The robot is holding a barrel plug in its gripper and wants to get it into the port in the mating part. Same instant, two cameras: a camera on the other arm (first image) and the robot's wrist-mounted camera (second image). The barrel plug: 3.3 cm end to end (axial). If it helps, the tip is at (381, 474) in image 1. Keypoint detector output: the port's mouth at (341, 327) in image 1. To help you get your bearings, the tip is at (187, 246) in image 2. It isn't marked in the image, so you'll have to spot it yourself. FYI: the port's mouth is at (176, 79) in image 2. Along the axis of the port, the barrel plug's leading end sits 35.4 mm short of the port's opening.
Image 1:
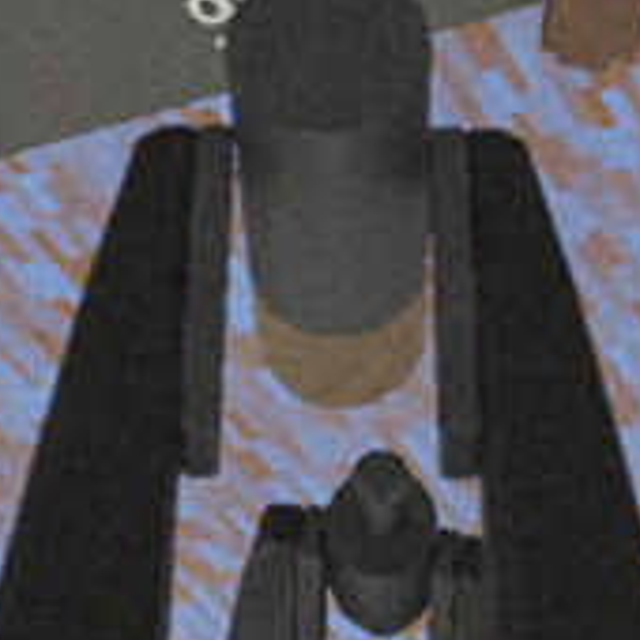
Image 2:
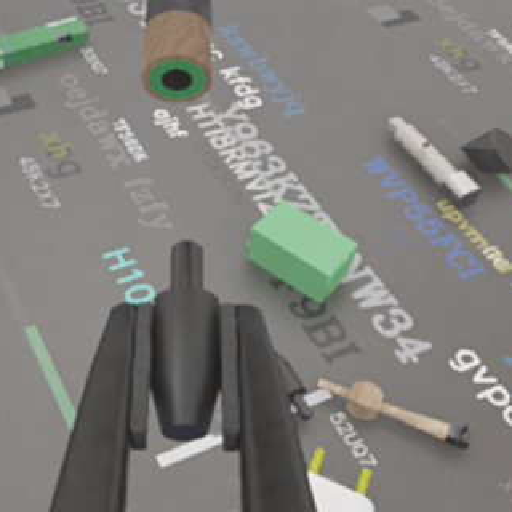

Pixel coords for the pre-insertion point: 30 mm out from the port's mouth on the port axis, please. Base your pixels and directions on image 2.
(173, 208)
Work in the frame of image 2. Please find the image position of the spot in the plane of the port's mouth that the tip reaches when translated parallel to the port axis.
(189, 92)
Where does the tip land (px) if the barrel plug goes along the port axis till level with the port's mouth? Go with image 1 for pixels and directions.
(377, 293)
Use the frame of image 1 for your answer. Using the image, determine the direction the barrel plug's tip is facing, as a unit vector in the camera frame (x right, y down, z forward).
[-0.04, -0.66, -0.75]
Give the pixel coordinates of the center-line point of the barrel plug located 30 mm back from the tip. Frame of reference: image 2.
(184, 414)
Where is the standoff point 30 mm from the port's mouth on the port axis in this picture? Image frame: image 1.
(348, 481)
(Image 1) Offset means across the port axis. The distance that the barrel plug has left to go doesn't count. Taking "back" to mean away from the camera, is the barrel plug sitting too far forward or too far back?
too far back
